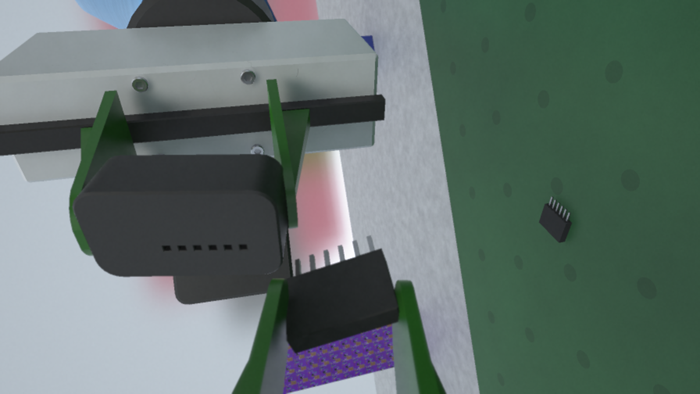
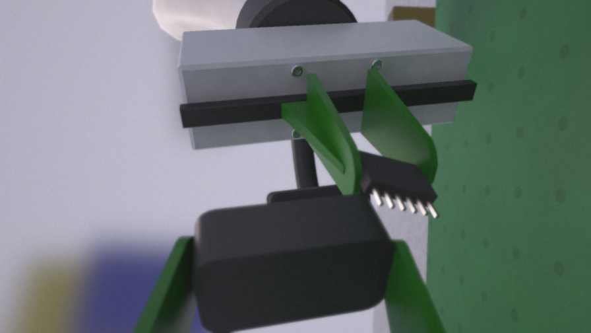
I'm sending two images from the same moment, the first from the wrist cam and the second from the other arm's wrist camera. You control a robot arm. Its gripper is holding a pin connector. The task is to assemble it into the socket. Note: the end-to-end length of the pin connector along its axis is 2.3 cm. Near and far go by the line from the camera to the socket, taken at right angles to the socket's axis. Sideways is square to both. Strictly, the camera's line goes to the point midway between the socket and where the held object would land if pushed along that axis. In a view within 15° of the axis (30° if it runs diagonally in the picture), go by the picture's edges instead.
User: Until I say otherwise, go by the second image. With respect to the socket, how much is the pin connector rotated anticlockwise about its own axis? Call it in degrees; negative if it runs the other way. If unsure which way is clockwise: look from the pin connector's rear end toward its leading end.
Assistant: 18
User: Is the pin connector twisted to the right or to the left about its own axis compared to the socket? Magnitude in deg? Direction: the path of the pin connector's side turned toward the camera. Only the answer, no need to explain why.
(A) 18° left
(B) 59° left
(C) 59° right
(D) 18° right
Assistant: D
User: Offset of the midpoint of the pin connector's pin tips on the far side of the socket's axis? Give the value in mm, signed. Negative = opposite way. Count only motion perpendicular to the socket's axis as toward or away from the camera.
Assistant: 13
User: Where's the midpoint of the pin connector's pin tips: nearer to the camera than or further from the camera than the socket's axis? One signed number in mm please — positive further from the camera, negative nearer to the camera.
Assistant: 13
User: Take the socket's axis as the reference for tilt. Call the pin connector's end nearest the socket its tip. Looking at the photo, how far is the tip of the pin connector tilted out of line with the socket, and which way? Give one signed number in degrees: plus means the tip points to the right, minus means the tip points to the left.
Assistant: -5°
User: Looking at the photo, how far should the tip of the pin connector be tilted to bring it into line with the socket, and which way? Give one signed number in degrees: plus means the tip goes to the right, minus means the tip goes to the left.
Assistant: 5°
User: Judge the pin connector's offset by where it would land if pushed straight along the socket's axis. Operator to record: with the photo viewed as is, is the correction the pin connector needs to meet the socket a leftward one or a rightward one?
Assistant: Leftward
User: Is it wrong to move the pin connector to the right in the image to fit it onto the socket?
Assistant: Yes
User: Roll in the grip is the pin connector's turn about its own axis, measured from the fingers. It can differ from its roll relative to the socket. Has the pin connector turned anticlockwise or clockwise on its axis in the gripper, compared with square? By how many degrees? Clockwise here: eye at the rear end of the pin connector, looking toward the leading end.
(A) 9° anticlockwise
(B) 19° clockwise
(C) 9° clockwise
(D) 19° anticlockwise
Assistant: D
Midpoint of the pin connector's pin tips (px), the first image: (333, 249)
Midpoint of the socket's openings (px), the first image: (205, 248)
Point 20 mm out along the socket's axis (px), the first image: (180, 317)
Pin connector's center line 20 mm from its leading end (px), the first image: (343, 318)
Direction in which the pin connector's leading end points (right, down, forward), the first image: [-0.13, -0.58, 0.80]
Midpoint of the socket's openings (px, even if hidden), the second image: (303, 226)
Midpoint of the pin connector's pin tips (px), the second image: (409, 210)
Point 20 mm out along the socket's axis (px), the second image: (289, 180)
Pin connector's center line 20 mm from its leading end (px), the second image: (388, 168)
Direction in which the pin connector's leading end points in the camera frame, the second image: [0.09, 0.57, -0.82]
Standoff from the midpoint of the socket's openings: 1 mm
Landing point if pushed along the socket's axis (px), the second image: (411, 213)
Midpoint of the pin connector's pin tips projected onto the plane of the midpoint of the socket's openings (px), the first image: (333, 246)
